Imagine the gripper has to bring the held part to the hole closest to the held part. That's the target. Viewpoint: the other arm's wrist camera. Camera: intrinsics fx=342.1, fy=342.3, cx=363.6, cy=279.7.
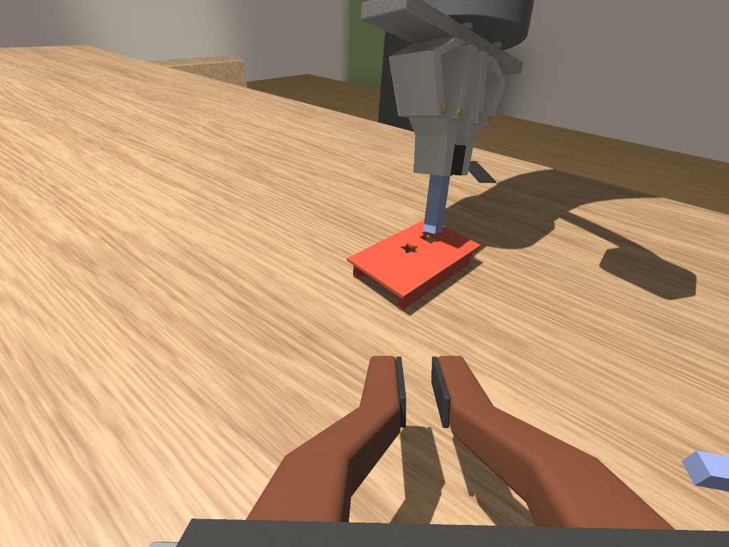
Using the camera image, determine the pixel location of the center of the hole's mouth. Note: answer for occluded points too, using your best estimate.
(429, 237)
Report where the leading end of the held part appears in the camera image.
(432, 231)
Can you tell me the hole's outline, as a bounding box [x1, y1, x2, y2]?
[419, 232, 439, 243]
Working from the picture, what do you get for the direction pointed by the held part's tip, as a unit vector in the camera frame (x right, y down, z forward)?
[-0.06, 0.93, 0.36]
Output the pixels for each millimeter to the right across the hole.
1.6
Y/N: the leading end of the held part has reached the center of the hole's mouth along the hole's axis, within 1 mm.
no
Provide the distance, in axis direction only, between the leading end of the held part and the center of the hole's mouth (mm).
4 mm
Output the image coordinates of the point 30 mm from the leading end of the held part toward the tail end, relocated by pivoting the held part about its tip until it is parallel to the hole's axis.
(442, 185)
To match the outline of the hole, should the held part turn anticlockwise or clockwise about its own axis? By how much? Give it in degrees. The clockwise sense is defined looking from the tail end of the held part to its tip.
Hard to tell from this view: probably between 31° clockwise and 3° anticlockwise. I'd look again from closer, or from another side.
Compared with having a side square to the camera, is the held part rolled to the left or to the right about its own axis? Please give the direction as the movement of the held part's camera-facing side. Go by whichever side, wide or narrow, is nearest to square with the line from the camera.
left
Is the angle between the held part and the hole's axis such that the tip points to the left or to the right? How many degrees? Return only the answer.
right, 4°
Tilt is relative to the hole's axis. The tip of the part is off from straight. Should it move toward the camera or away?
away
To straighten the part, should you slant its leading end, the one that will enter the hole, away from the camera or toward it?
away
